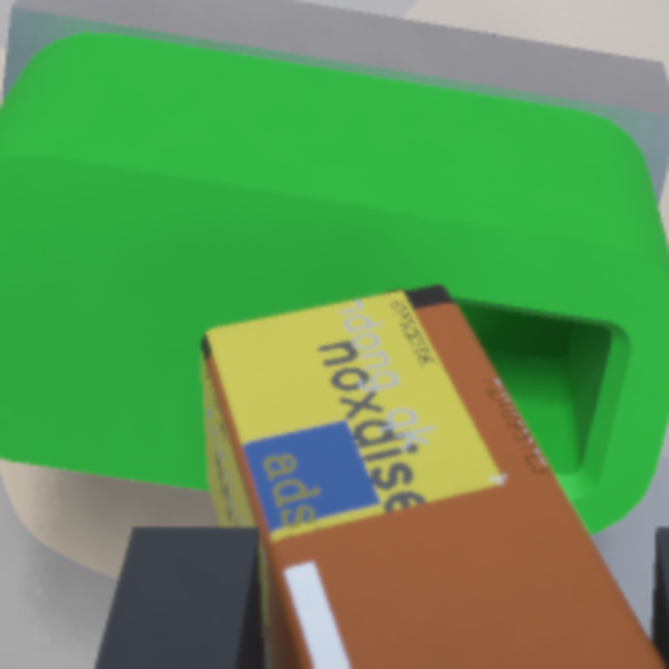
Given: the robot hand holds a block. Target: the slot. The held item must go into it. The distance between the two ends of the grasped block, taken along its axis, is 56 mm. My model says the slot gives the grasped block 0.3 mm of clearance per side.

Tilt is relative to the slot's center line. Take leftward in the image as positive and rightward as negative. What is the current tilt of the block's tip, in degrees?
19°
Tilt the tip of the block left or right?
Right
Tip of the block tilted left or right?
Left
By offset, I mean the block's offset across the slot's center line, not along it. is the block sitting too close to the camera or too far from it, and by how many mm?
too close to the camera, 12.2 mm
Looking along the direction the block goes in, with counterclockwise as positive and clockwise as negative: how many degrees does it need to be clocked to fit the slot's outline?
-10°
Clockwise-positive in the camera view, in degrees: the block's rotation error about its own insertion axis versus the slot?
-10°
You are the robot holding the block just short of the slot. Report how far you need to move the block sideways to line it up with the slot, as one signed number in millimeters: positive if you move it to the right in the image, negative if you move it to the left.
+17.6 mm
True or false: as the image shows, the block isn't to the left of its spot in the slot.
False
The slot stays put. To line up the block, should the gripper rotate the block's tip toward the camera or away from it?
Rotate the tip 2° away from the camera.
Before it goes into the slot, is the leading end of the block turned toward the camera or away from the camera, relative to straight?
toward
